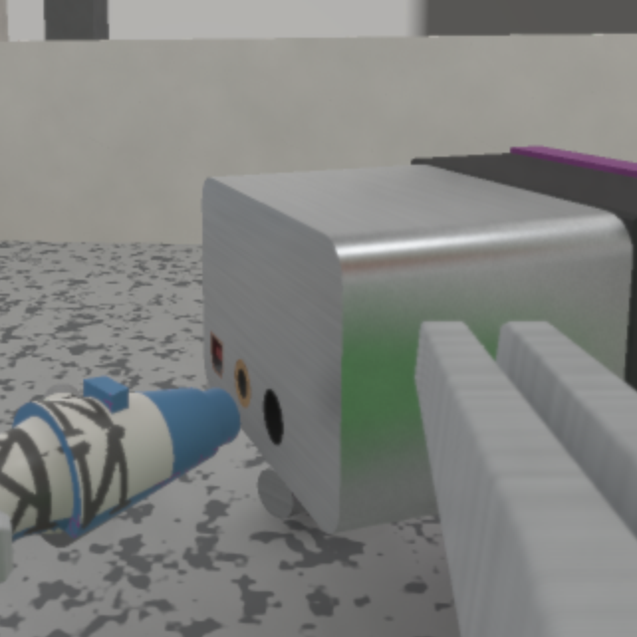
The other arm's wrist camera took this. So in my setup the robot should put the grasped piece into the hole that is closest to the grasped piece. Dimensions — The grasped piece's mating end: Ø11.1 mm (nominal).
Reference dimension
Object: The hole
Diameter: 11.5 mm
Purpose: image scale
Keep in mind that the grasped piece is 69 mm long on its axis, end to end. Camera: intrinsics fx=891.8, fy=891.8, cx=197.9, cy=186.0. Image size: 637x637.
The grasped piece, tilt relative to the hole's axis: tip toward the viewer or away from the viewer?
away
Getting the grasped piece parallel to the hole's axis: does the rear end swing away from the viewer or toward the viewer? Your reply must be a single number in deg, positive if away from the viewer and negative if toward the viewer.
20
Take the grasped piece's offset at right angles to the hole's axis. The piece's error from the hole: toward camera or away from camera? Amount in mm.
Toward camera, 3 mm.
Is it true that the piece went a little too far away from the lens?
No
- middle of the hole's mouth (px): x=273, y=416
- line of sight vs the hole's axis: 71°
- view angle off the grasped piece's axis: 54°
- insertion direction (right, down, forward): [0.96, -0.06, 0.28]
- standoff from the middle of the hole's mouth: 11 mm
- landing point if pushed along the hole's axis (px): x=276, y=407
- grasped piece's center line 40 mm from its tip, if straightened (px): x=19, y=442
